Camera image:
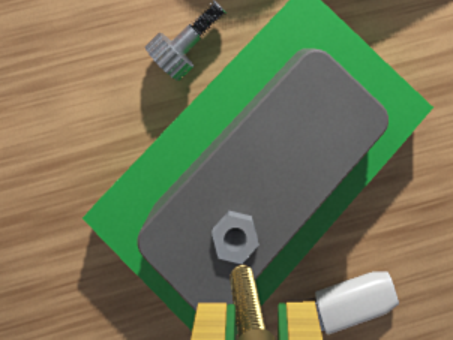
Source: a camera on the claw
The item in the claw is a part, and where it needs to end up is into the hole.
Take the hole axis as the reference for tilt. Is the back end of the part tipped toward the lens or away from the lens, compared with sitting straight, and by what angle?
Away from the lens, 10°

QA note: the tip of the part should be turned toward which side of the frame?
Right

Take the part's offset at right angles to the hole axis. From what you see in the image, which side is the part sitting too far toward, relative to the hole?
The right

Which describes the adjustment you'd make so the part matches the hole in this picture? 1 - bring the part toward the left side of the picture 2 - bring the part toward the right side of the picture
1

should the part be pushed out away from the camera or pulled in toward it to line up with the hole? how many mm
pushed out away from the camera, 1.4 mm

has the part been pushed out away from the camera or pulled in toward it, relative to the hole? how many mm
pulled in toward the camera, 1.4 mm
